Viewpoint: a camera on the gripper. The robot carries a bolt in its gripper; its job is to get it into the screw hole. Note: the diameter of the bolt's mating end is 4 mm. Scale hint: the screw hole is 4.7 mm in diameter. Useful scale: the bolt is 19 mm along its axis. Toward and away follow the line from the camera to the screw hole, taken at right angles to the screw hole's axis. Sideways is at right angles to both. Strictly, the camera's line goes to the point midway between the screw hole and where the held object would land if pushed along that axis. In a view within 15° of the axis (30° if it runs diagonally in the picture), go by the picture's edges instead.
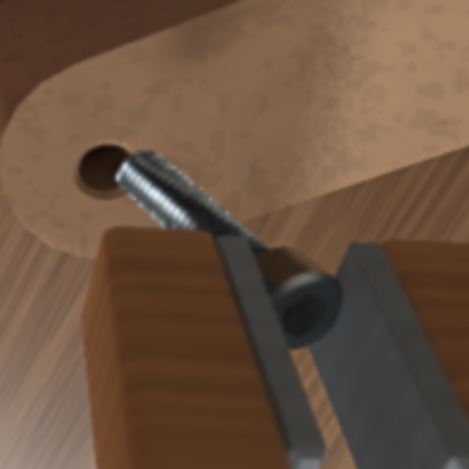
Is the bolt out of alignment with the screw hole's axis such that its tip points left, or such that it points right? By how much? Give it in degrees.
13° left

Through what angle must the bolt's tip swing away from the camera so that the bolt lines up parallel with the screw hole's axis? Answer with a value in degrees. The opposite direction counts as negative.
11

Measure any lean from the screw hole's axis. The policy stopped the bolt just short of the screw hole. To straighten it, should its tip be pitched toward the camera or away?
Its tip should be pitched away from the camera.

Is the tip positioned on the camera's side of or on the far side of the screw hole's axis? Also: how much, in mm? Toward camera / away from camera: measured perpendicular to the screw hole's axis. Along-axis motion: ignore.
3.3 mm to the camera's side

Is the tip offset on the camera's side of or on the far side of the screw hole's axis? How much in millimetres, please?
3.3 mm to the camera's side

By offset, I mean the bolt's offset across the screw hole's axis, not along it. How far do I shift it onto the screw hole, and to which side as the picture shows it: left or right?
2.2 mm to the left

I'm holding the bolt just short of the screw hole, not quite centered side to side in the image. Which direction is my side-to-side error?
Rightward.

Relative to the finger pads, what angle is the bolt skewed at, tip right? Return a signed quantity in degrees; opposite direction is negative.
-18
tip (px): (139, 170)
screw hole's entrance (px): (107, 170)
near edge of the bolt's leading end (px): (130, 152)
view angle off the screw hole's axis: 30°

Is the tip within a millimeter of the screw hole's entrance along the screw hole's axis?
no
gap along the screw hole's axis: 7.6 mm
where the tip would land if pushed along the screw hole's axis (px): (115, 129)
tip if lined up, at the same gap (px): (130, 214)
